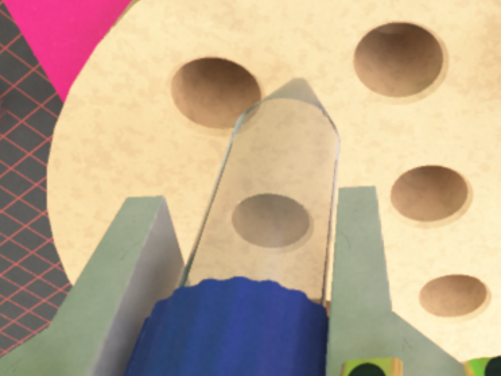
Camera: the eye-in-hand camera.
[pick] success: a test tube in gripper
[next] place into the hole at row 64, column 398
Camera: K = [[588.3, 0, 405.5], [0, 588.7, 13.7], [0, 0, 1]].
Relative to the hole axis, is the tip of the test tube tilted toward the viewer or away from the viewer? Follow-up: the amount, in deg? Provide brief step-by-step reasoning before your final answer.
If it were straight, the test tube would be seen about 37° from end-on
It's seen about 35° from end-on
Its back end leans 37 - 35 = 2° toward the viewer, so its tip points away from the viewer
Answer: away, 2 degrees

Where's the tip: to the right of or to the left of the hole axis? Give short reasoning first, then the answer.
Tip at (298,87), hole at (398,64)
Gap along the axis ≈ 9.4 mm
Pushed straight in, it lands at (302,65)
Its miss has a component of 95.6 px to the left
Scale that way ≈ 3.95 px/mm
Offset = 95.6 / 3.95 = 24.2 mm
Answer: left

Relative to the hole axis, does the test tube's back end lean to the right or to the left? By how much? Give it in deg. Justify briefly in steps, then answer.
Tip at (298,87)
50 mm back along its center line: (260,262)
If it were straight, that would be at (264,267)
The difference has a component of 4.0 px to the left
At about 6.19 px/mm, that's 4.0 / 6.19 = 0.6 mm
Its back end leans asin(0.6 / 50) = 1° that way, so its tip points to the right
Answer: left, 1 degree

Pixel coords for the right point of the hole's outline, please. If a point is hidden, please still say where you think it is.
(443,66)

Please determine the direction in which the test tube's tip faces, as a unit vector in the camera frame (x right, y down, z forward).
[-0.04, -0.46, 0.89]

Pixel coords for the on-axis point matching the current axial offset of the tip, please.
(399,86)
